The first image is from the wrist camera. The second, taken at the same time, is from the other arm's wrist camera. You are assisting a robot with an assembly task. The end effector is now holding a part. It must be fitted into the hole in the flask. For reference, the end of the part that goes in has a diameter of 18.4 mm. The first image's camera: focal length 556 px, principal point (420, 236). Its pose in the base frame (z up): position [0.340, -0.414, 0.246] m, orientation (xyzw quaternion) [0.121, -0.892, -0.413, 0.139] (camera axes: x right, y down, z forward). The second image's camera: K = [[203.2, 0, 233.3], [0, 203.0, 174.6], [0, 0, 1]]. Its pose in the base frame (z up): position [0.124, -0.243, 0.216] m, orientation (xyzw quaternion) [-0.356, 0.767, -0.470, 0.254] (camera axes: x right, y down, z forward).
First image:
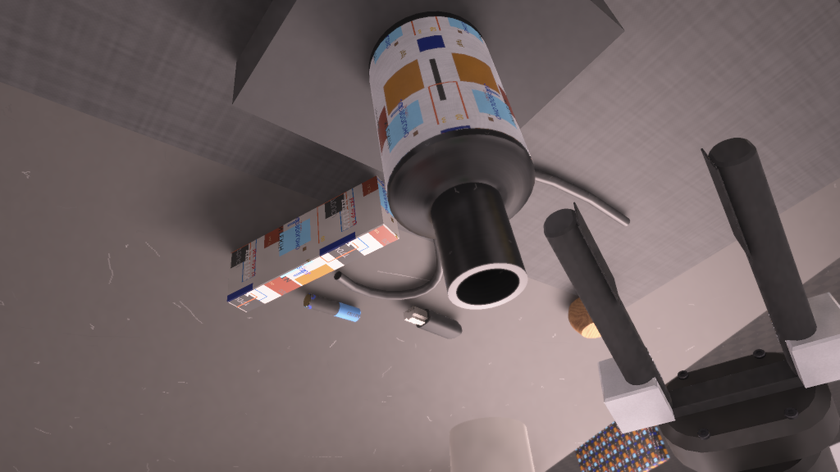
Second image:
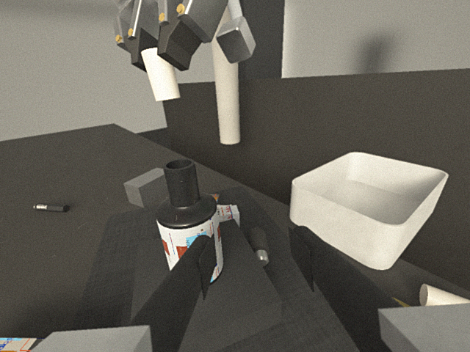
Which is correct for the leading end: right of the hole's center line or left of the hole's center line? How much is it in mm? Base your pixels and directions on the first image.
Left, 9 mm
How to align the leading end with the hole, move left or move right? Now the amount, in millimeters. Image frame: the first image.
Right, 9 mm
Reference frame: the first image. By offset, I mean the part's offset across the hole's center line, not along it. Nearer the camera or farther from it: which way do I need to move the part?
Farther from it.
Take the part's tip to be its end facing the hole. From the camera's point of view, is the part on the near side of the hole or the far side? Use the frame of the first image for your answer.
The near side.
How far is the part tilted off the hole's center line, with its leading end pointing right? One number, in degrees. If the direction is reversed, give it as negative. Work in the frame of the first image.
6
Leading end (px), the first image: (487, 431)
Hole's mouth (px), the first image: (487, 287)
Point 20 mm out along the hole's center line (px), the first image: (504, 348)
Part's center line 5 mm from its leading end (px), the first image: (490, 454)
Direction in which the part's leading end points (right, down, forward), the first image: [-0.04, -0.78, 0.63]
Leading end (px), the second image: (168, 99)
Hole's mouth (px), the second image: (178, 163)
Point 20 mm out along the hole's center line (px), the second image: (174, 138)
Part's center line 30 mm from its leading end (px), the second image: (156, 52)
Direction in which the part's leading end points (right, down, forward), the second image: [0.15, 0.92, 0.37]
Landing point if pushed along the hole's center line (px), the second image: (178, 157)
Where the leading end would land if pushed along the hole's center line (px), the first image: (451, 270)
